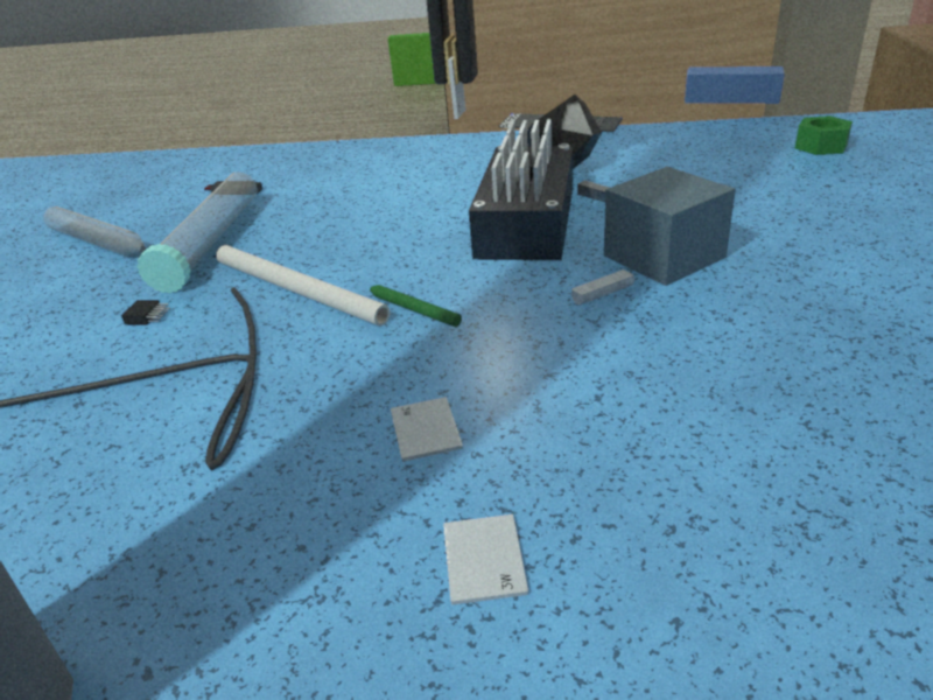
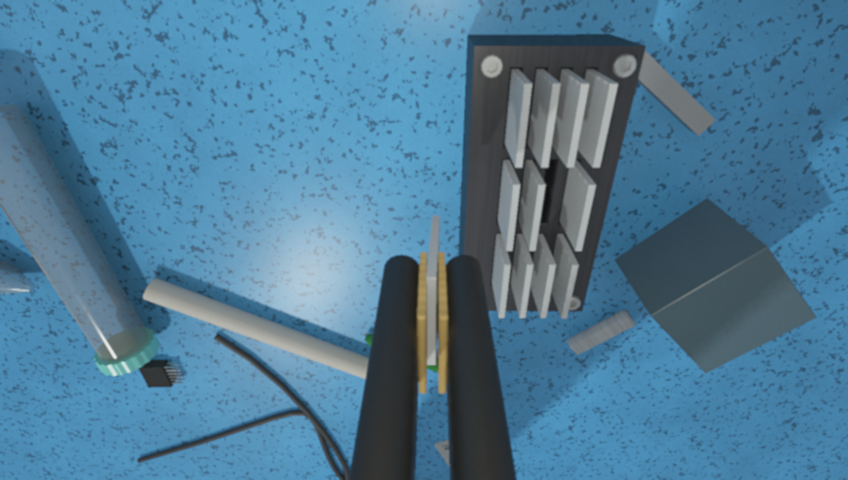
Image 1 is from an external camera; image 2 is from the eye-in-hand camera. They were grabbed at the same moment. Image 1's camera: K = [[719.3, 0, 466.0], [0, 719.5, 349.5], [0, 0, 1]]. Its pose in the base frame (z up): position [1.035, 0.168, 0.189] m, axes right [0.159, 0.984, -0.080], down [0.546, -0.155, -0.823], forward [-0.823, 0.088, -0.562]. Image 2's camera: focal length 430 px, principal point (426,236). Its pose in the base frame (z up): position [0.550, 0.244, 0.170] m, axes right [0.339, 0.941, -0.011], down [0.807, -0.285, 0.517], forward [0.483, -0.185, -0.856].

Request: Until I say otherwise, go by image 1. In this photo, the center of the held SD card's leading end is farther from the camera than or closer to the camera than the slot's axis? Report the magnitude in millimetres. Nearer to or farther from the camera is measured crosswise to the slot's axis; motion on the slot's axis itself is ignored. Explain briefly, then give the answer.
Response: Image 1: leading end at (460,114), slot at (530,173)
Image 2: leading end at (435,253), slot at (547,193)
Let g be the gap along the axis, d the offset away from image 1's camera, and s the offset to the right in image 1
s ≈ -39.7 mm
In image 1 it looks 35.5 mm out along the axis: 0.93 g + 0.35 d + 0.02 s = 35.5
In image 2 it looks 0.7 mm out along the axis: 0.49 g - 0.81 d + 0.33 s = 0.7
Solving: g = 37.0 mm, d = 5.4 mm
Final answer: 5.4 mm farther
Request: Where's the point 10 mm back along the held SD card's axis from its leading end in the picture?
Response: (458,96)
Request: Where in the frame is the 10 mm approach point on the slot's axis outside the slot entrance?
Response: (530,157)
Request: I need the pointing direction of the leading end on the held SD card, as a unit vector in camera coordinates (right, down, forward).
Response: [0.10, 0.87, 0.49]
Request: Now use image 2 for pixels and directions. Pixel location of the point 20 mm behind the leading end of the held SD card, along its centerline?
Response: (433,293)
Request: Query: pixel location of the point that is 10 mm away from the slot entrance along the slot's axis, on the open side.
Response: (554,206)
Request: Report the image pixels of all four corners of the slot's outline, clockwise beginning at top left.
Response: (548,160), (556,160), (546,223), (539,223)
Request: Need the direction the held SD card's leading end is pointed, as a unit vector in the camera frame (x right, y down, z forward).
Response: [0.05, -0.45, 0.89]
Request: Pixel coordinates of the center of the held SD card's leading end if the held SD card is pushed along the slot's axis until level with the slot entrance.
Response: (435,197)
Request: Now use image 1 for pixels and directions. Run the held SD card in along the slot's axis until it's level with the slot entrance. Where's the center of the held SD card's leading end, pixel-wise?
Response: (465,174)
